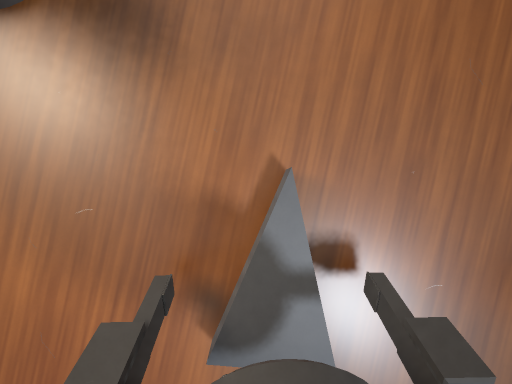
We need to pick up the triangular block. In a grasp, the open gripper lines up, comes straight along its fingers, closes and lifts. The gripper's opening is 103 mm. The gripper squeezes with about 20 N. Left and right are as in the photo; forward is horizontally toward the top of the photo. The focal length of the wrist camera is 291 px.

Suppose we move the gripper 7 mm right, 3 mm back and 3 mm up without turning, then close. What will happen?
It's held firmly, and lifts cleanly.
